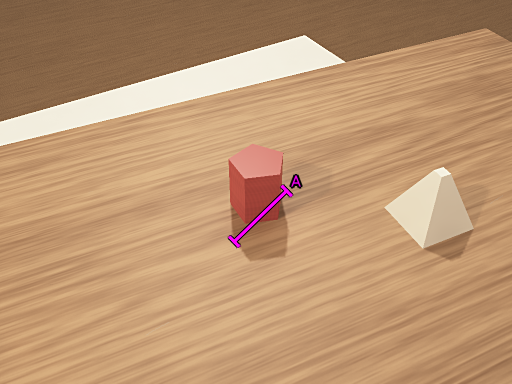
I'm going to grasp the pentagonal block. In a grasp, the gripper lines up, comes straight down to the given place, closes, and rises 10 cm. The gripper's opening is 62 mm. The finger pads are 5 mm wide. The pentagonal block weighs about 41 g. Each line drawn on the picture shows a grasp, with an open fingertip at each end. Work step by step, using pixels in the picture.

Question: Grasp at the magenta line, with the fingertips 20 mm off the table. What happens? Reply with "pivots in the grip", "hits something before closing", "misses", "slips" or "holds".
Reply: Open fingertips: (234, 241) and (286, 190)
Way in: a finger hits the pentagonal block at (281, 161).
Answer: hits something before closing
